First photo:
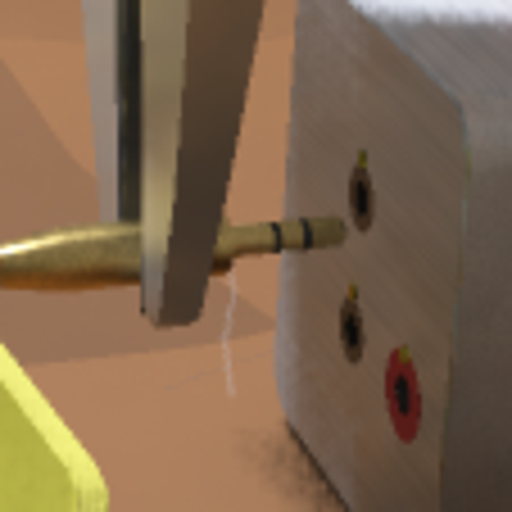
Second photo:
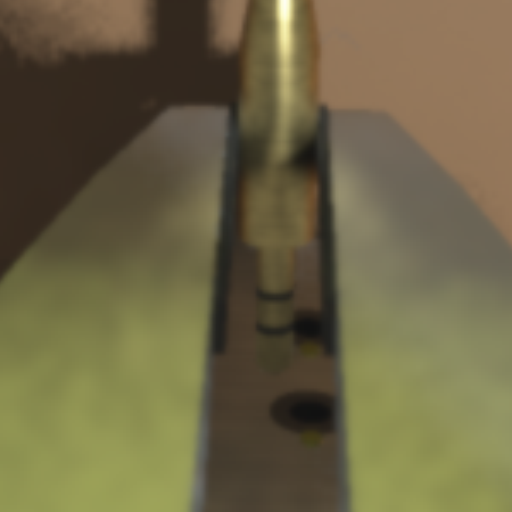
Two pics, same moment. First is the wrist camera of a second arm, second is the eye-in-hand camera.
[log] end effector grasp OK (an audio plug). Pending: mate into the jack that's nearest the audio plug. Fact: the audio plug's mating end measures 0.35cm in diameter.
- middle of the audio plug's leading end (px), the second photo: (273, 367)

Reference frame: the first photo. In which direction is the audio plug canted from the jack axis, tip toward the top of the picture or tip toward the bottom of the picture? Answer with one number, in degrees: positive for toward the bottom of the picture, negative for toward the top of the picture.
-1.3
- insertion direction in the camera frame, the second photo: [-0.06, 0.92, 0.39]
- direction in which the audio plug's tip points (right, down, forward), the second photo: [-0.03, 0.92, 0.38]
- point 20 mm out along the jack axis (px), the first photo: (190, 211)

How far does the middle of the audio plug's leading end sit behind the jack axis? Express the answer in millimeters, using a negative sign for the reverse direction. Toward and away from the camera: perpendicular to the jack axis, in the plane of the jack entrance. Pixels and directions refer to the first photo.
-3

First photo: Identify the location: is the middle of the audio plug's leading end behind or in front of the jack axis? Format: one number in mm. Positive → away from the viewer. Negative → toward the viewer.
-3
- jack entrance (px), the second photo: (310, 412)
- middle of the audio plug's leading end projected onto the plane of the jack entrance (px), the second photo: (271, 399)
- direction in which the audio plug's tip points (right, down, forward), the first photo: [0.93, -0.06, 0.37]
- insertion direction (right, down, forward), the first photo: [0.94, -0.05, 0.34]
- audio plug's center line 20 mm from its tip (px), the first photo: (170, 248)
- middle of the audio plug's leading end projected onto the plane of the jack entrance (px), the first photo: (371, 228)
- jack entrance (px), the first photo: (361, 198)

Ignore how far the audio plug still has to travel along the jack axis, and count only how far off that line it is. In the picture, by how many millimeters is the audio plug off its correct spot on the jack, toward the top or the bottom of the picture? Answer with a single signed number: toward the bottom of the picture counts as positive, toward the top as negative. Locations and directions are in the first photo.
+3 mm

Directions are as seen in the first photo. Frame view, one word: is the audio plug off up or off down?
down

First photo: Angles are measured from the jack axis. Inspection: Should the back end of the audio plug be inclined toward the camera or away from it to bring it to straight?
The back end should be inclined 1.7° away from the camera.

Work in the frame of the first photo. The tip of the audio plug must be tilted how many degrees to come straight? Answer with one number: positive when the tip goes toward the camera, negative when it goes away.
+1.7°
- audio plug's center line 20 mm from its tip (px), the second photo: (277, 171)
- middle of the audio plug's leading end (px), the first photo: (342, 230)
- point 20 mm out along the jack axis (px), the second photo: (324, 219)
